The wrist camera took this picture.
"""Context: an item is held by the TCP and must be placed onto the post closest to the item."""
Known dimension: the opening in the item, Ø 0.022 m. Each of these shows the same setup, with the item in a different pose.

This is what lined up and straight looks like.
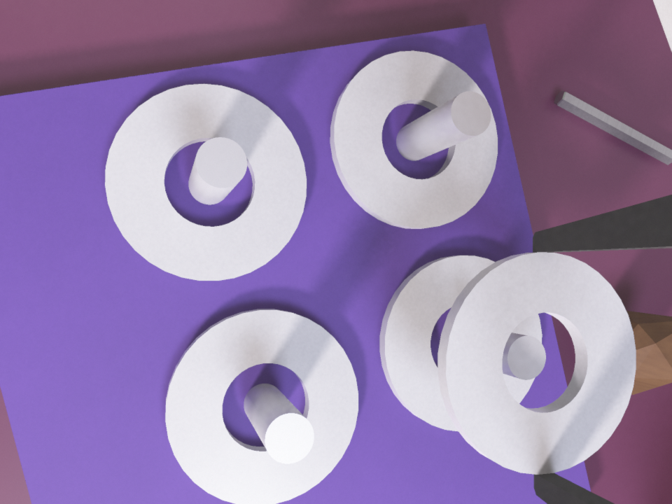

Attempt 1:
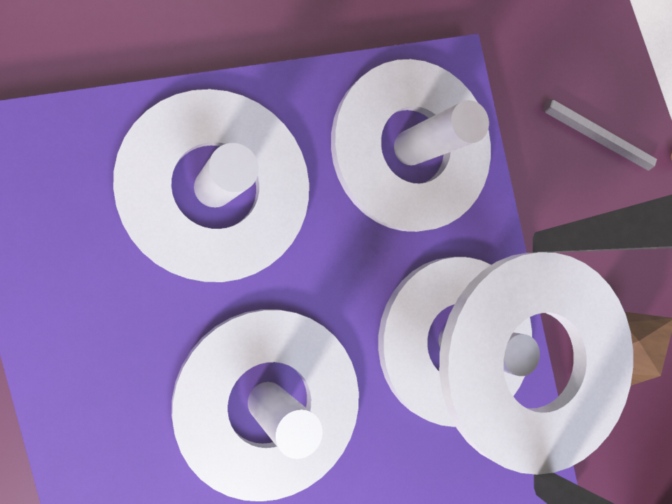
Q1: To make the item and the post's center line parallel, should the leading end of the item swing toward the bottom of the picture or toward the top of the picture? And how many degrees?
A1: 0 deg

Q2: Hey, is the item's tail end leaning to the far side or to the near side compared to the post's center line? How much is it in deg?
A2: 0 deg
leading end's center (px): x=534, y=359
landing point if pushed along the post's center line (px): x=510, y=354

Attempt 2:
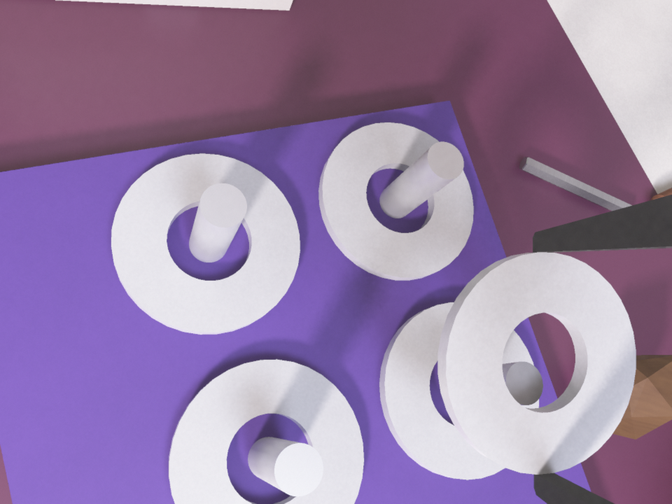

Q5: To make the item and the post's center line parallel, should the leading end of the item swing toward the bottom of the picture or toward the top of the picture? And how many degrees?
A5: 13 deg down

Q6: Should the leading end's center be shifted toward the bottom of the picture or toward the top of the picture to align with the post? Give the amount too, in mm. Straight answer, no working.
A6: 5 mm down

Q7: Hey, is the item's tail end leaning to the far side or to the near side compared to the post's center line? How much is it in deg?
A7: 2 deg to the near side
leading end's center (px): x=534, y=359
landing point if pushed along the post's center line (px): x=515, y=362
